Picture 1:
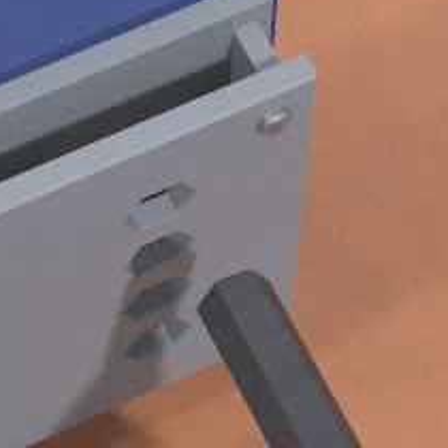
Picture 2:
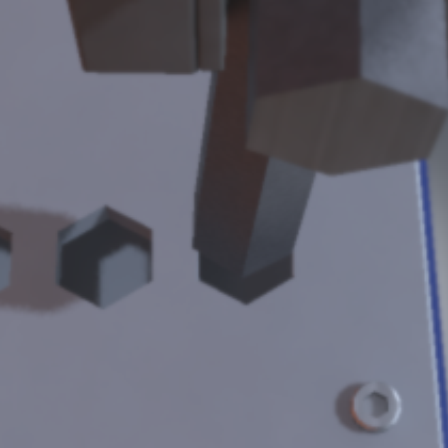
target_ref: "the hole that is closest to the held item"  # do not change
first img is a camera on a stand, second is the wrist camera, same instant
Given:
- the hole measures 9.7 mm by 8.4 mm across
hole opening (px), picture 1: (160, 207)
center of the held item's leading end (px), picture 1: (230, 291)
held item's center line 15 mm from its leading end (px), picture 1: (291, 401)
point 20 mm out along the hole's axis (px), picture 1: (240, 356)
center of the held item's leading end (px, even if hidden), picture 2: (242, 226)
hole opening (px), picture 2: (245, 252)
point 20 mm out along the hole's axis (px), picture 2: (243, 157)
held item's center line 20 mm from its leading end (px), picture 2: (267, 110)
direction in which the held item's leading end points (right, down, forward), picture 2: [-0.11, 0.52, 0.85]
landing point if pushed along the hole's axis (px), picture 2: (243, 281)
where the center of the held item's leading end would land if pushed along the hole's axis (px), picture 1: (180, 199)

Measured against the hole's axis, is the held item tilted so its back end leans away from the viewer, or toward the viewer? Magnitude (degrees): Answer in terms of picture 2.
1° away

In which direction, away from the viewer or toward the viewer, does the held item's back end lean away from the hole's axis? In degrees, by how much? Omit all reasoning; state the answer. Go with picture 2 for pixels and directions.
1° away

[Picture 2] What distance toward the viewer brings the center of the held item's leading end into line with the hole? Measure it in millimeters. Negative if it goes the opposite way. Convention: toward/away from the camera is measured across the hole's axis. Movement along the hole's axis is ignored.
-3

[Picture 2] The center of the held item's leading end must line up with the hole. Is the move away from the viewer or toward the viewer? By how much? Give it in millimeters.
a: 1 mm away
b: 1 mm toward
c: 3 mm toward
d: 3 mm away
d

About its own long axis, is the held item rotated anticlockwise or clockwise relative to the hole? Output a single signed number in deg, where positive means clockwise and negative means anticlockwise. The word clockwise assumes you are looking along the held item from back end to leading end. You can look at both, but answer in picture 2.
3

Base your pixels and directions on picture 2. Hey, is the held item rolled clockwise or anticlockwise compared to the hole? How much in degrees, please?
3° clockwise

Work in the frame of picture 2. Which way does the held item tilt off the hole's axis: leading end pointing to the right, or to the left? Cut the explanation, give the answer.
left
